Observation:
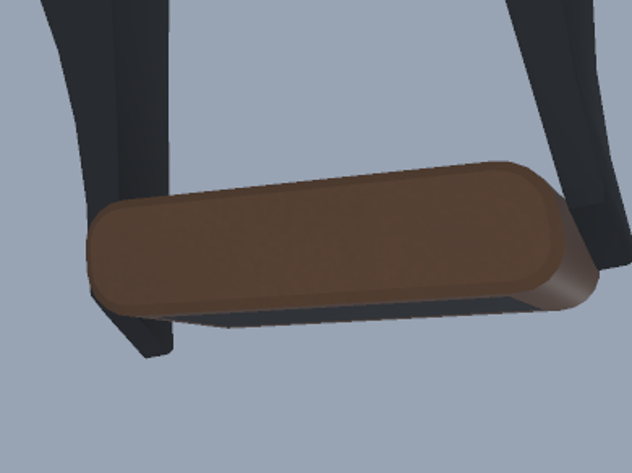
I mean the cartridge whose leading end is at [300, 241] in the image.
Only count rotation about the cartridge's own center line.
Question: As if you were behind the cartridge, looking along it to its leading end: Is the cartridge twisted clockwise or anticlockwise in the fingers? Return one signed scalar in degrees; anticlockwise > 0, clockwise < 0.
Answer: 8
